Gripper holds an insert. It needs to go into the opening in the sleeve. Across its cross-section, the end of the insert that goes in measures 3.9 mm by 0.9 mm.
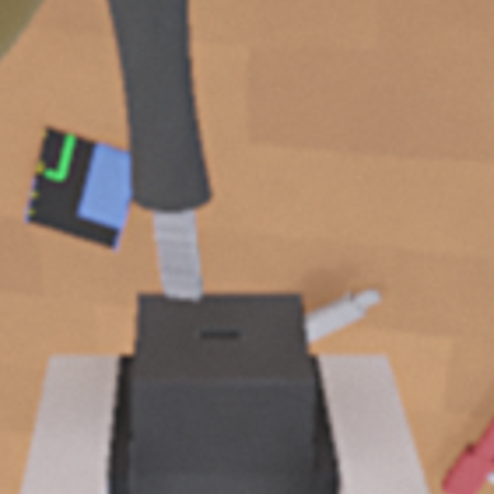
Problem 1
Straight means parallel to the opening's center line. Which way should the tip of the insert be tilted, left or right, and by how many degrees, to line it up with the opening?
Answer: Left, 6 degrees
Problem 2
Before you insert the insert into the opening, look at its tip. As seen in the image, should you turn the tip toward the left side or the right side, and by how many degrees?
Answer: The left side, 6 degrees
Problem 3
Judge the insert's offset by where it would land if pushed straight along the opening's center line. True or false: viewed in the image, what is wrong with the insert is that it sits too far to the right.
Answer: False
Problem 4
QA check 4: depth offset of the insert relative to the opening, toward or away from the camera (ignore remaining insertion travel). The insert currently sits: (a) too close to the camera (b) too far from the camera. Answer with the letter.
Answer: a
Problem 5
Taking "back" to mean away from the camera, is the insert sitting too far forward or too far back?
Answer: too far forward
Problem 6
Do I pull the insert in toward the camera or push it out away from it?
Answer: Push it out away from the camera, 8 mm.
